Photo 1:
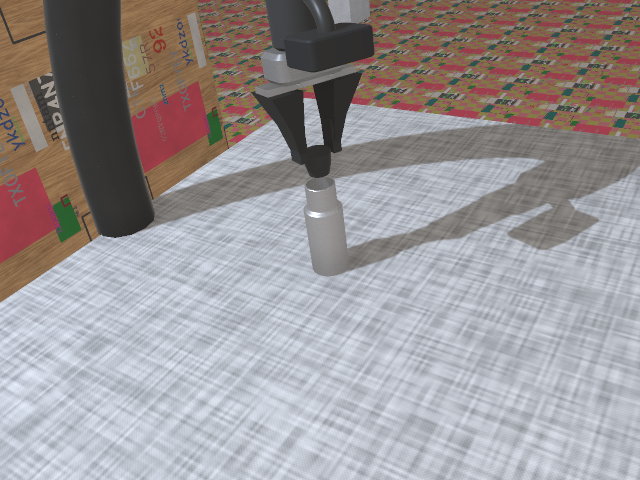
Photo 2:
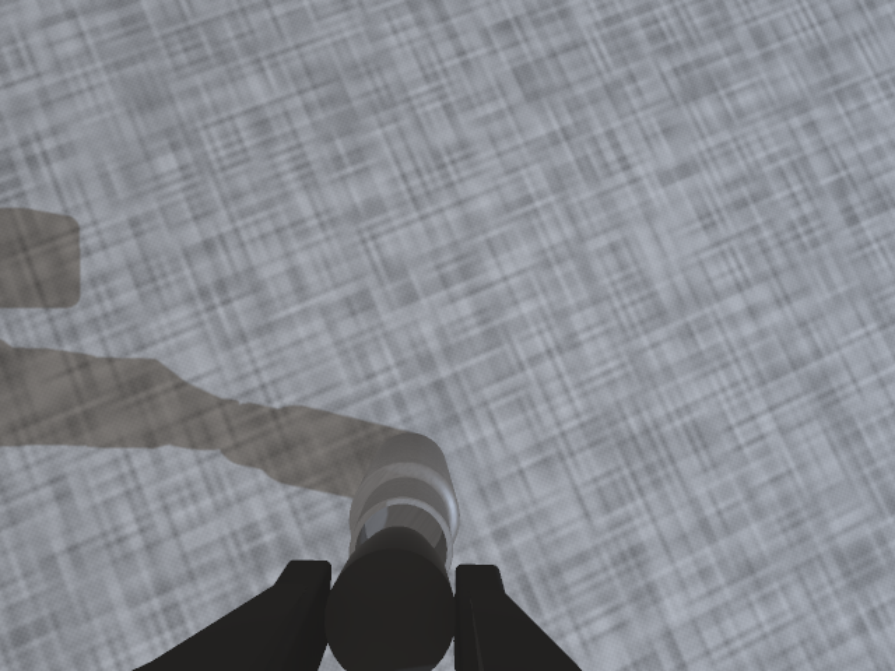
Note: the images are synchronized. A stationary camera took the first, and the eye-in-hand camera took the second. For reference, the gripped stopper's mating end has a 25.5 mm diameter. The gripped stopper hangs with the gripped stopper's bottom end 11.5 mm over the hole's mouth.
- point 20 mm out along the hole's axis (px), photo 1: (317, 164)
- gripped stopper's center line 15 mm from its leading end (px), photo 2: (393, 597)
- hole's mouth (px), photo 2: (401, 551)
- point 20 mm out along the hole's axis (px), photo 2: (397, 586)
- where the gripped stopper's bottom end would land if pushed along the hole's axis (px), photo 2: (399, 548)
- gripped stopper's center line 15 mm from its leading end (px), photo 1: (317, 158)
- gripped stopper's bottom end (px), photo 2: (396, 566)
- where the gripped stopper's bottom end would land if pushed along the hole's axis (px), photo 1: (320, 183)
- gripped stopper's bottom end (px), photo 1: (319, 172)

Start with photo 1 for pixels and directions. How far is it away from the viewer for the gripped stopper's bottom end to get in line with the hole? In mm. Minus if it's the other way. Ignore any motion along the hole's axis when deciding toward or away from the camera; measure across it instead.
0.3
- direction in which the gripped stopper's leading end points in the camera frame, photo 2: [-0.05, 0.09, 0.99]
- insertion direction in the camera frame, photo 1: [0.12, 0.82, 0.55]
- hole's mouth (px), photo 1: (319, 183)

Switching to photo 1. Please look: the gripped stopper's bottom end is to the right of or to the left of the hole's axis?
right

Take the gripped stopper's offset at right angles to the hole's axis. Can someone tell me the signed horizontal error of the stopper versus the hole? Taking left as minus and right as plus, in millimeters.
+1.0 mm

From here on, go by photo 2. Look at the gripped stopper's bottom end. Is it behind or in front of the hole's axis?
in front
